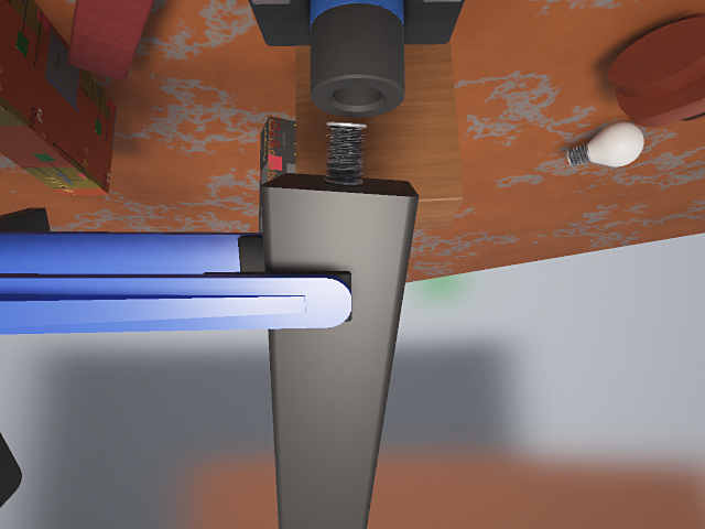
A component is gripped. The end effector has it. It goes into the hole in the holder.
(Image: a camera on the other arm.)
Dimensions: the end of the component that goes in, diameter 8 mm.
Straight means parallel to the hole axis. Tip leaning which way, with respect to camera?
Toward the camera.
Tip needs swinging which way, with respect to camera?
Away from the camera.
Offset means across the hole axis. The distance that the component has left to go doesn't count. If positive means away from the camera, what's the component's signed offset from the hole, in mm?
+6.0 mm
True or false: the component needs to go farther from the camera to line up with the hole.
False
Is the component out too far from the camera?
Yes
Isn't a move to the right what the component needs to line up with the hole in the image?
Yes
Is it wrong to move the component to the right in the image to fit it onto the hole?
No
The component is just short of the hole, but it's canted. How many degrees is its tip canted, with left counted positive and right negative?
-4°
